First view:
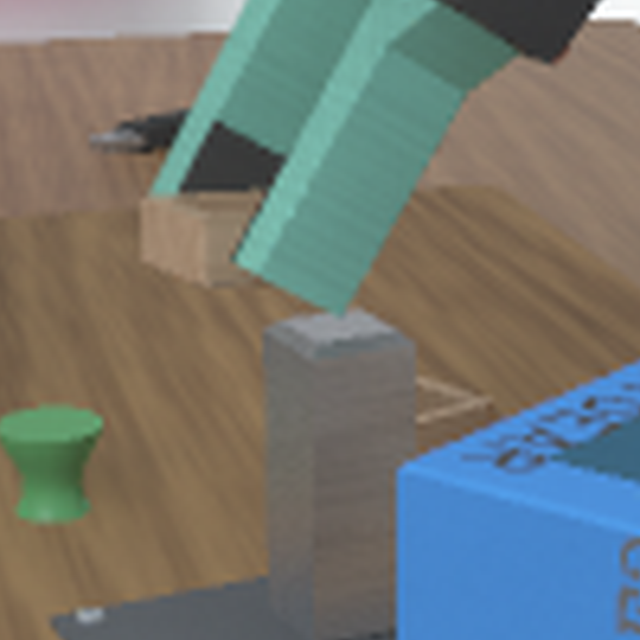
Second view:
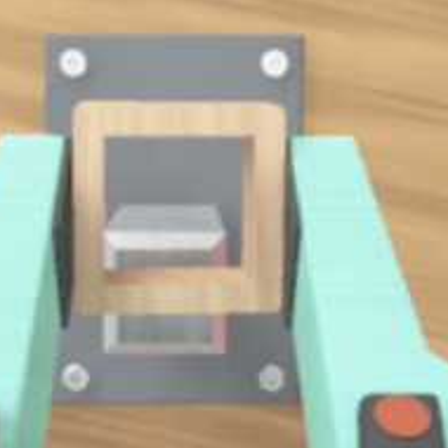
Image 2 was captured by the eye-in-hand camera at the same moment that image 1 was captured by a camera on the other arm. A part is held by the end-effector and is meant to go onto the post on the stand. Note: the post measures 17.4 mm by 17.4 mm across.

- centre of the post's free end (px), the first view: [338, 325]
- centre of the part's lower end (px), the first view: [247, 268]
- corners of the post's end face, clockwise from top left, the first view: [280, 320], [358, 308], [398, 330], [318, 342]
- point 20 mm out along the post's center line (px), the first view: [337, 197]
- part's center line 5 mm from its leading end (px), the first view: [247, 235]
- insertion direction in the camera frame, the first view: [0.03, 0.95, 0.32]
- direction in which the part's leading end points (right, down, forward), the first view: [0.01, 0.97, 0.23]
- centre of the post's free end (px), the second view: [164, 295]
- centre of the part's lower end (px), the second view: [174, 199]
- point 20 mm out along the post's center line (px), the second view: [161, 324]
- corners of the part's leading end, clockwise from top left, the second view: [75, 101], [272, 102], [269, 293], [77, 296]
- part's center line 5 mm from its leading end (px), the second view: [176, 205]
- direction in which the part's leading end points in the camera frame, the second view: [-0.07, -0.14, 0.99]
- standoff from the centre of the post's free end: 10.4 mm
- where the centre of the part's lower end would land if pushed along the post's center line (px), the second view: [174, 193]
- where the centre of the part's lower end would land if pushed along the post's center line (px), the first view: [249, 335]
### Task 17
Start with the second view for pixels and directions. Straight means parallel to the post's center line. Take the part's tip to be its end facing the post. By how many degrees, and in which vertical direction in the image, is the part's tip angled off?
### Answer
3° up
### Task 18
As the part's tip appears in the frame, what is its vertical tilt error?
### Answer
Tip tilted up
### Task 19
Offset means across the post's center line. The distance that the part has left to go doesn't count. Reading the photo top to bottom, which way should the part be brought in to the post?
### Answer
Toward the bottom
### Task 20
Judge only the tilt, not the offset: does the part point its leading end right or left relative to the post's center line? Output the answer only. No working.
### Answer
left
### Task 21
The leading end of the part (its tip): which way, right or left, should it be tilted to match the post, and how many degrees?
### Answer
Right, 4°
